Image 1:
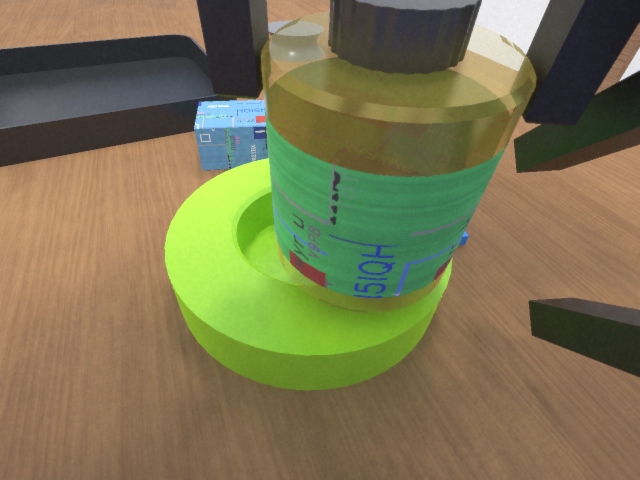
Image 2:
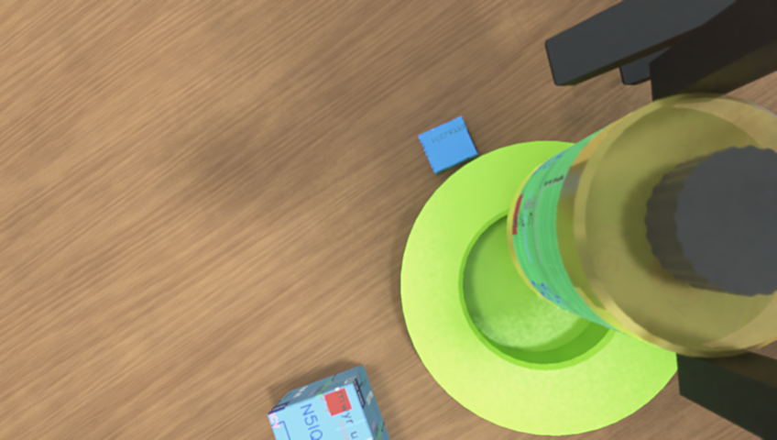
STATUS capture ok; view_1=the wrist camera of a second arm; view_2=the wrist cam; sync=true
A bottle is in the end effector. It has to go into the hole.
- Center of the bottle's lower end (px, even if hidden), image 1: (360, 241)
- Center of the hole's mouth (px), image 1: (311, 224)
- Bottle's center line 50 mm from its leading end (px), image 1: (380, 126)
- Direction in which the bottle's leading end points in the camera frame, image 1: [-0.02, 0.68, 0.73]
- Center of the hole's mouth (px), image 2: (542, 285)
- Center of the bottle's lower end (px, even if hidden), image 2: (587, 231)
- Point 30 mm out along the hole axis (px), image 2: (563, 293)
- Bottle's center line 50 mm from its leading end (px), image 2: (659, 226)
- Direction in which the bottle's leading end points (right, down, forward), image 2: [0.00, 0.05, 1.00]
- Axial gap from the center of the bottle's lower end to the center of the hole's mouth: 9 mm
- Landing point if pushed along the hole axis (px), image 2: (579, 231)
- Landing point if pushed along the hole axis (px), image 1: (357, 257)
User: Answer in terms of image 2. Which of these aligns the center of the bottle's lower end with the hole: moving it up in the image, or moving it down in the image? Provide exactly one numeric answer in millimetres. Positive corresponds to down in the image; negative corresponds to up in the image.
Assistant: 24
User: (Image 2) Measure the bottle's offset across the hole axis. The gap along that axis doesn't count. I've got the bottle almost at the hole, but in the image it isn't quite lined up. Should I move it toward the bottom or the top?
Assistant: bottom
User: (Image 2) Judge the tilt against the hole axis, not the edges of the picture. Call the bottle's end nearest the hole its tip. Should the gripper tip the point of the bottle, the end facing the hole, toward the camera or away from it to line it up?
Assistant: Away from it
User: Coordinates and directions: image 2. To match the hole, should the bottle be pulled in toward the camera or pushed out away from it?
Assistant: Pulled in
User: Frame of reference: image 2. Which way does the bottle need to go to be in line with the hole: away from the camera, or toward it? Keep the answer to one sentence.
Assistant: It needs to go toward the camera.
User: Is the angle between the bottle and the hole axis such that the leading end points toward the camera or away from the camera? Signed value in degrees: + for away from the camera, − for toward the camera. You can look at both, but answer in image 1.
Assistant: 4
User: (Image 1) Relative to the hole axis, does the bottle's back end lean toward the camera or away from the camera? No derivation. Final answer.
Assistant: Toward
